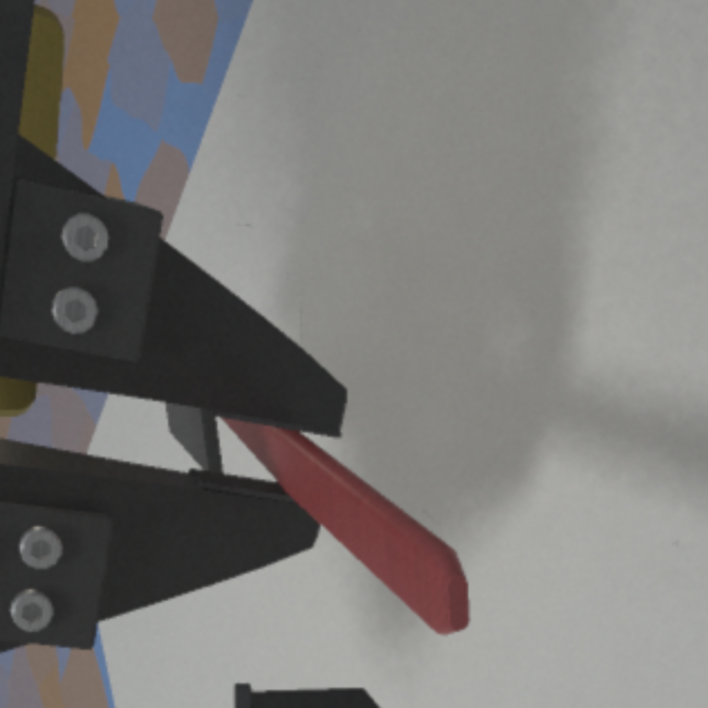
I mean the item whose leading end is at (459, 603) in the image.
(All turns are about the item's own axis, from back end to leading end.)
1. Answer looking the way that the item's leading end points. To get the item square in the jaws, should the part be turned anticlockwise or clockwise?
Anticlockwise

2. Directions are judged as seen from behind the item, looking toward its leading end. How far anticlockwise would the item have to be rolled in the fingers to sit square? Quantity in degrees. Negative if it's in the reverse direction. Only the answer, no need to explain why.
18

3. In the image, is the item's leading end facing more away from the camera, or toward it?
Toward
